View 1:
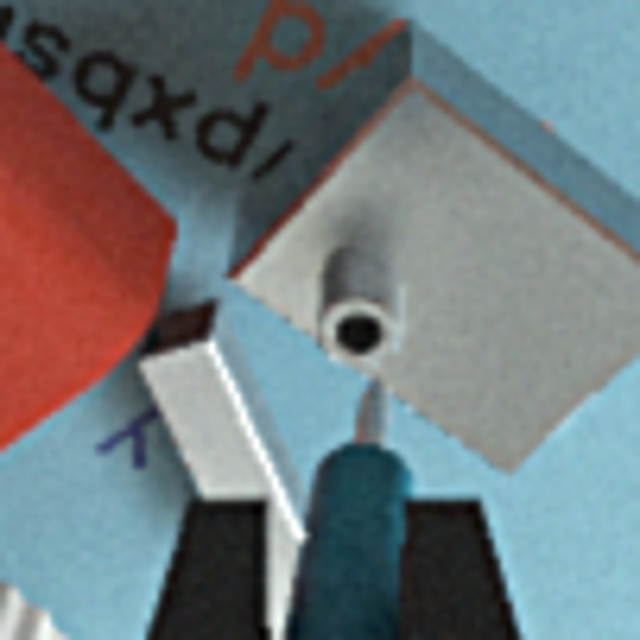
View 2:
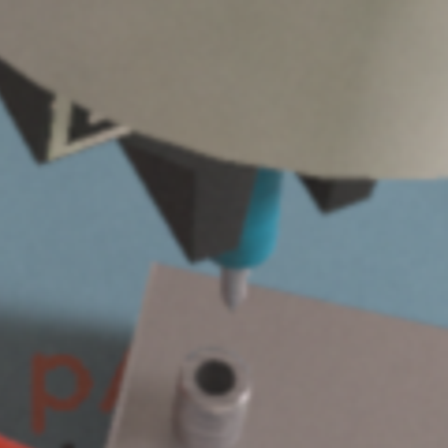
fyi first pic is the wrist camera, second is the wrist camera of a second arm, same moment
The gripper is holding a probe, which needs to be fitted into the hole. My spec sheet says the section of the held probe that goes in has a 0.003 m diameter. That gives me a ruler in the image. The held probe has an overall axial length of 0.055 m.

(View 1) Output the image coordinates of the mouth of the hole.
[358, 333]

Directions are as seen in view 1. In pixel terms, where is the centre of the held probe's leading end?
[378, 377]

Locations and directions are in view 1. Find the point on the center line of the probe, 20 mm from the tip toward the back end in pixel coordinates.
[360, 507]

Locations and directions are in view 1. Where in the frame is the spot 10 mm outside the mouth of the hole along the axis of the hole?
[356, 389]

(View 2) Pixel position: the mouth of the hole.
[215, 377]

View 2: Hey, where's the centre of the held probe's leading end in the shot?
[231, 311]

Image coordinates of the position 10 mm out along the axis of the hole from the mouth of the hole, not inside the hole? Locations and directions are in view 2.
[223, 336]

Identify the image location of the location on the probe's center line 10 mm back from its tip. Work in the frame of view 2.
[234, 267]

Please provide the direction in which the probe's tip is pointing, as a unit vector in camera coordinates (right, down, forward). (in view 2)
[0.11, 0.58, 0.81]

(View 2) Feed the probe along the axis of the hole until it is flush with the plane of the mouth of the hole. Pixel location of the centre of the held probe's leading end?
[221, 357]

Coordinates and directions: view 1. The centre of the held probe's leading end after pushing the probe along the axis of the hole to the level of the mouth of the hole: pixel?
[378, 316]

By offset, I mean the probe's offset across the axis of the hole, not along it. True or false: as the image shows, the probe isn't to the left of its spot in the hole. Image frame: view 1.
True

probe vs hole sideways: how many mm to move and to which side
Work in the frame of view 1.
2 mm, left

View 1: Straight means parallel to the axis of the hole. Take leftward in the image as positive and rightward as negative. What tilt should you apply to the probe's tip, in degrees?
4°

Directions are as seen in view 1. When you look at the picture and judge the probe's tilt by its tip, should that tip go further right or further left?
The tip should go further left.

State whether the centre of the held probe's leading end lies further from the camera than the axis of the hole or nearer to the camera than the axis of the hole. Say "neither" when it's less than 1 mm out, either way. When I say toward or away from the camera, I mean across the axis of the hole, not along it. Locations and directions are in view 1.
nearer

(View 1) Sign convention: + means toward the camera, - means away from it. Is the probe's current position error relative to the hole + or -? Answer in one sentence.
The error is +.

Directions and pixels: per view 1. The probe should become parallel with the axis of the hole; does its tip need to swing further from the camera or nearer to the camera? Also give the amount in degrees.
nearer, 1°
